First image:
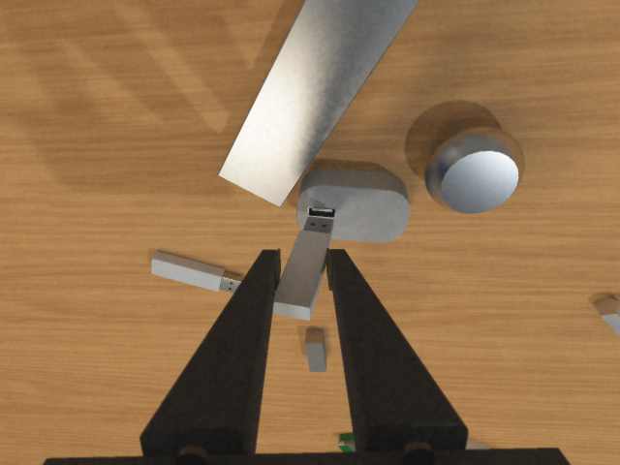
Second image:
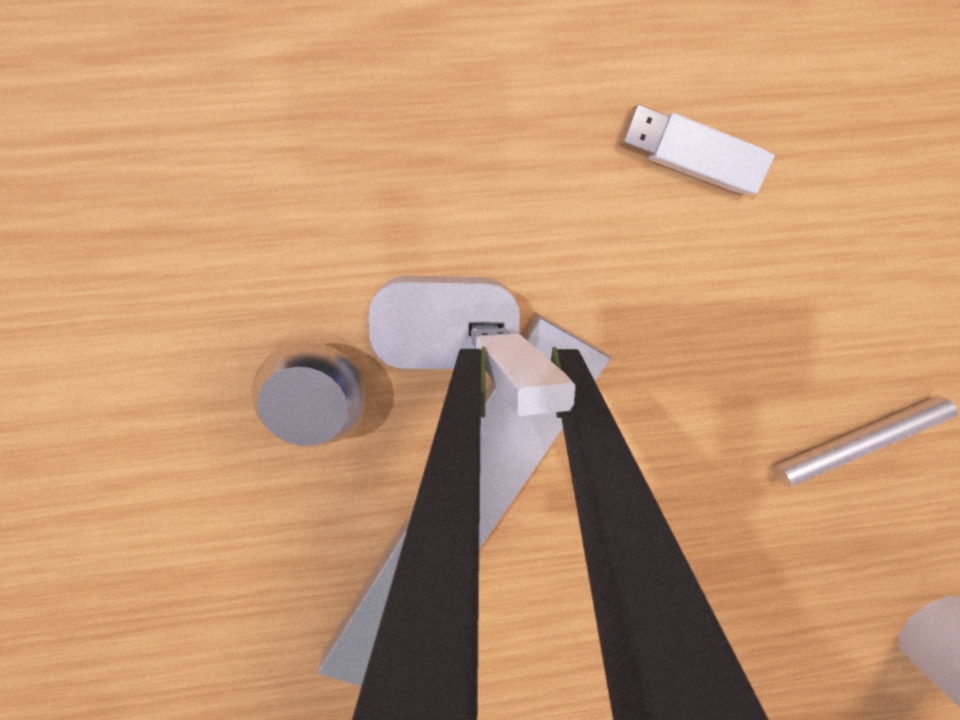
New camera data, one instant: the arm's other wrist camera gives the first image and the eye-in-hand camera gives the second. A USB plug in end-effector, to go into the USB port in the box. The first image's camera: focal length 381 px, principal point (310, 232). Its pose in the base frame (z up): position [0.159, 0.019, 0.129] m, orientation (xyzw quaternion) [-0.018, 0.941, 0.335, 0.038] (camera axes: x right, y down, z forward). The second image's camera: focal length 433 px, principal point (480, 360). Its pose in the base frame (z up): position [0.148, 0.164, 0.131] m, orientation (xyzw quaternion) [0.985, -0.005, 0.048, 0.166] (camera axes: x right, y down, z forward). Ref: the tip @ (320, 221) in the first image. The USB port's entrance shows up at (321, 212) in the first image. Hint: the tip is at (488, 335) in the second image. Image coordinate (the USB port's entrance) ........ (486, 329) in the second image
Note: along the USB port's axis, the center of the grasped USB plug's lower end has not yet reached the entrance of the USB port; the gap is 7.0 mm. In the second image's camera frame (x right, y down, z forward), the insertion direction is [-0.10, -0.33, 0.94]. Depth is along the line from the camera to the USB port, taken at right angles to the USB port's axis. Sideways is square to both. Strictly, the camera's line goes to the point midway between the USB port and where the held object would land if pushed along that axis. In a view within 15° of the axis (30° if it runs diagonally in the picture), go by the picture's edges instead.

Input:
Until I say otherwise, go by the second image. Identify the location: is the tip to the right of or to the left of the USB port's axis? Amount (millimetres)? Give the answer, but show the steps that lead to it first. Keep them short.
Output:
Tip at (488, 335), USB port at (486, 329)
Gap along the axis ≈ 7.0 mm
Pushed straight in, it lands at (486, 329)
Its miss has a component of 0.1 px to the left
Scale that way ≈ 2.84 px/mm
Offset = 0.1 / 2.84 = 0.0 mm
Answer: 0.0 mm
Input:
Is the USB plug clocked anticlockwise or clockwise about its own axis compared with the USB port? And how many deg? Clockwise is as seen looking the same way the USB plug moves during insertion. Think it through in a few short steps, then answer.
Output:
Across its tip, its midline runs from (471, 336) to (505, 334)
Matched to the USB port, that would run from (471, 335) to (505, 334)
So it's rolled about 2° anticlockwise
Answer: 2° anticlockwise
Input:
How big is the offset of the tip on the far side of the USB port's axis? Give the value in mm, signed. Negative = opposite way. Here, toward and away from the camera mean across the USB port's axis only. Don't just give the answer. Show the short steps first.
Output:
The second image: tip at (488, 335), USB port at (486, 329)
The first image: tip at (320, 221), USB port at (321, 212)
Let g be the gap along the axis, d the offset away from the second image's camera, and s the offset to the right in the second image
s ≈ 0.0 mm
In the second image it looks 2.0 mm out along the axis: 0.28 g + 0.96 d = 2.0
In the first image it looks 4.1 mm out along the axis: 0.59 g - 0.73 d + 0.35 s = 4.1
Solving: g = 7.0 mm, d = 0.0 mm
Answer: 0.0
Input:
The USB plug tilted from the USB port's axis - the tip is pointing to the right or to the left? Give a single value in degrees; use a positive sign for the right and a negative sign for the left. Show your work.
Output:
Tip at (488, 335)
50 mm back along its center line: (541, 394)
If it were straight, that would be at (513, 394)
The difference has a component of 26.6 px to the right
At about 4.36 px/mm, that's 26.6 / 4.36 = 6.1 mm
Its back end leans asin(6.1 / 50) = 7° that way, so its tip points to the left
Answer: -7
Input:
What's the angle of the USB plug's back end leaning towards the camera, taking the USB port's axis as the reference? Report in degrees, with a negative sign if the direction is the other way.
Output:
-3
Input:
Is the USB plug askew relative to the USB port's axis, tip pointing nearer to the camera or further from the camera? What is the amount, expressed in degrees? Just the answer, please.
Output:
3° nearer
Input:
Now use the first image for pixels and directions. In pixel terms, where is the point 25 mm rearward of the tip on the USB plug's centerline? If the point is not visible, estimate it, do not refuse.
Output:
(308, 257)
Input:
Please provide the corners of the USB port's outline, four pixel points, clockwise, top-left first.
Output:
(309, 207), (335, 209), (334, 217), (308, 215)
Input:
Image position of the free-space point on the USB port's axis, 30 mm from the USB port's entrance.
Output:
(317, 255)
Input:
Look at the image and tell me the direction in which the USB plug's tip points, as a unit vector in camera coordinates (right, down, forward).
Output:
[0.22, -0.61, 0.76]
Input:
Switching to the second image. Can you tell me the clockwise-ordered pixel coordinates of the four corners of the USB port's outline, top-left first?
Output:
(469, 323), (503, 323), (503, 336), (468, 336)
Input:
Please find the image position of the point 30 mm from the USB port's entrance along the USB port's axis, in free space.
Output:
(497, 356)
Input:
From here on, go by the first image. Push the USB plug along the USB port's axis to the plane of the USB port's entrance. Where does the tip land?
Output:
(321, 212)
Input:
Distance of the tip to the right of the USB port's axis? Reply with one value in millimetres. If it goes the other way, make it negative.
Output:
0.0
